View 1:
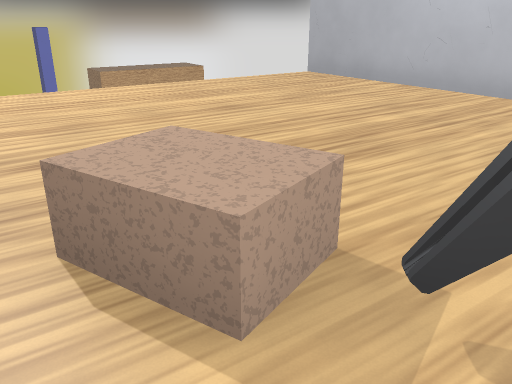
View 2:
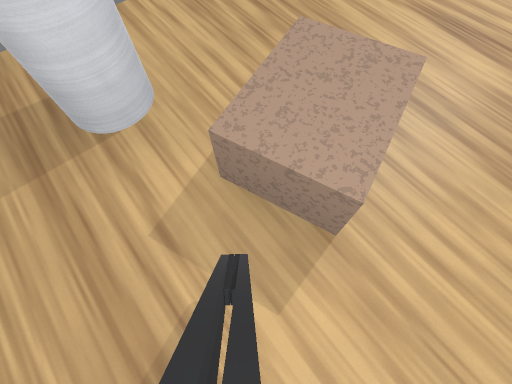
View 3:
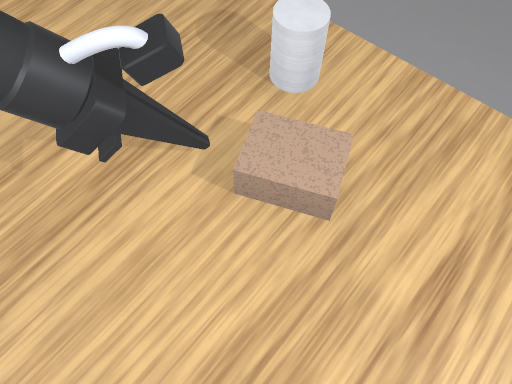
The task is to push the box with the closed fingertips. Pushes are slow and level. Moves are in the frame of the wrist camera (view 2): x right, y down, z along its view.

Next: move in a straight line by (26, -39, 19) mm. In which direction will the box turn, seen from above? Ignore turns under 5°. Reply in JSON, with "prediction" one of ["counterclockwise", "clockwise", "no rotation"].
{"prediction": "no rotation"}
